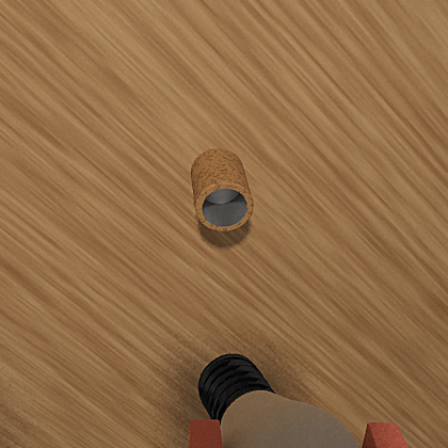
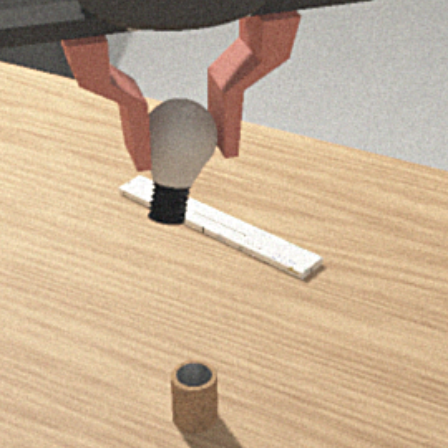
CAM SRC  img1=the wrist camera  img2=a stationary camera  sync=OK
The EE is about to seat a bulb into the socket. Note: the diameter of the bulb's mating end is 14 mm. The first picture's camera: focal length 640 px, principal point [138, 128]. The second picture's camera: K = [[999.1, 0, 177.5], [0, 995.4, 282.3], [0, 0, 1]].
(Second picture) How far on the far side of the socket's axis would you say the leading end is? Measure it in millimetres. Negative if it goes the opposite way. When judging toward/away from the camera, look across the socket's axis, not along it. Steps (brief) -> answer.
The second picture: leading end at [166, 219], socket at [194, 374]
The first picture: leading end at [226, 381], socket at [224, 207]
Let g be the gap along the axis, d the offset away from the second picture's camera, and s the offset to the right in the second picture
s ≈ -8.4 mm
In the second picture it looks 54.7 mm out along the axis: 0.74 g + 0.67 d + 0.01 s = 54.7
In the first picture it looks 36.2 mm out along the axis: 0.55 g - 0.74 d + 0.39 s = 36.2
Solving: g = 73.1 mm, d = 1.0 mm
So: 1.0
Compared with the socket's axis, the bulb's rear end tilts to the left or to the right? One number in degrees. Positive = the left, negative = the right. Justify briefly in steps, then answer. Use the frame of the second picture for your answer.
Leading end at [166, 219]
30 mm back along its center line: [179, 136]
If it were straight, that would be at [162, 144]
The difference has a component of 16.6 px to the right
At about 2.96 px/mm, that's 16.6 / 2.96 = 5.6 mm
Its rear end leans asin(5.6 / 30) = 11° that way, so its leading end points to the left
So: -11
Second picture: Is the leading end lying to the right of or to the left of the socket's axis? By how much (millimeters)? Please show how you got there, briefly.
Leading end at [166, 219], socket at [194, 374]
Gap along the axis ≈ 73.2 mm
Pushed straight in, it lands at [172, 374]
Its miss has a component of 21.3 px to the left
Scale that way ≈ 2.53 px/mm
Offset = 21.3 / 2.53 = 8.4 mm
So: Left, 8.4 mm
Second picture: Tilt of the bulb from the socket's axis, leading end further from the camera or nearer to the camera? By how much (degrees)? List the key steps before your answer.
If it were straight, the bulb would be seen about 57° from end-on
It's seen about 73° from end-on
Its rear end leans 73 - 57 = 16° further from the camera, so its leading end points nearer to the camera
So: Nearer, 16°
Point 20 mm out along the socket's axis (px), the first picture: [232, 245]
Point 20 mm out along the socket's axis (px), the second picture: [193, 336]
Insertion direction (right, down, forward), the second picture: [0.03, 0.80, 0.60]
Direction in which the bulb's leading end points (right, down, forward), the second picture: [-0.16, 0.93, 0.34]
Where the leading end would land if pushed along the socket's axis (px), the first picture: [200, 199]
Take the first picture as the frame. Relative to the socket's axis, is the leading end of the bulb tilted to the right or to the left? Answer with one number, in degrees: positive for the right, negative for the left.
-17
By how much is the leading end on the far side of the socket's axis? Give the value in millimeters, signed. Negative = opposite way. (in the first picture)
-4.4
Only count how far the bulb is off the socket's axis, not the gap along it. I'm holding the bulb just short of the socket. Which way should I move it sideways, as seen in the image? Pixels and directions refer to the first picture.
Right.
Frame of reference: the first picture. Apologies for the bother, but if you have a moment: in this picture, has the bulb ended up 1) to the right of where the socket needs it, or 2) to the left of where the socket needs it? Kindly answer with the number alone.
2
